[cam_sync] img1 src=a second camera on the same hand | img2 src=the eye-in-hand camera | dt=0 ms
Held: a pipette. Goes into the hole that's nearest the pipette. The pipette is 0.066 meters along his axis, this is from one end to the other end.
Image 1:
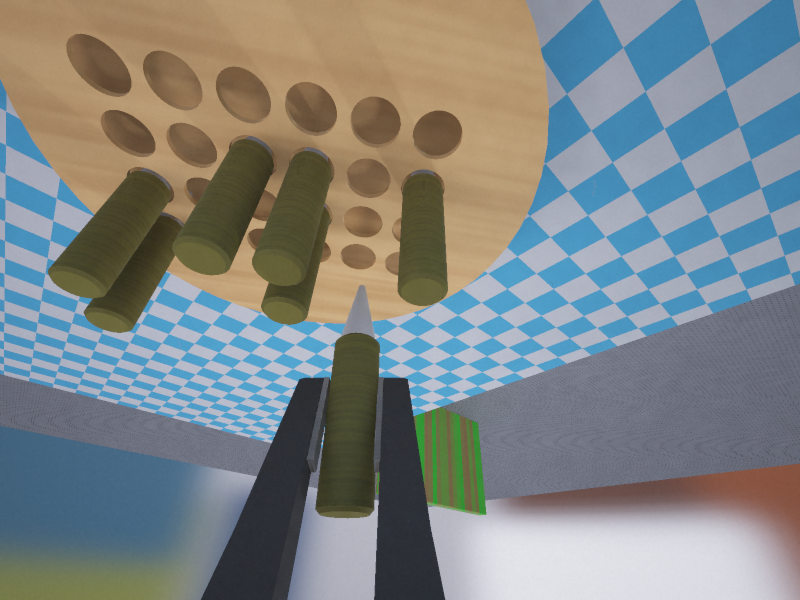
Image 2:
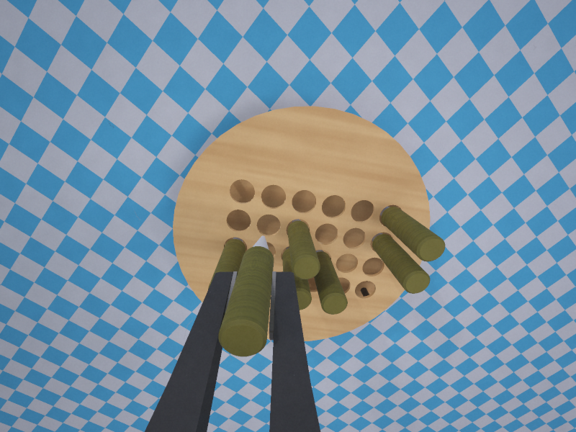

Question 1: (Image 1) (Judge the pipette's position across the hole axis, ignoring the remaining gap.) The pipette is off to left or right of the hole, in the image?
Right
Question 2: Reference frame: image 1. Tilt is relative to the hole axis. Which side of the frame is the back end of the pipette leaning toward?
Right
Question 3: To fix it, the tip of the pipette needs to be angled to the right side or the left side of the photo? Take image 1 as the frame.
It needs to be angled to the right side.
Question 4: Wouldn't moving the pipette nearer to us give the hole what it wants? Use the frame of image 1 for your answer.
Yes
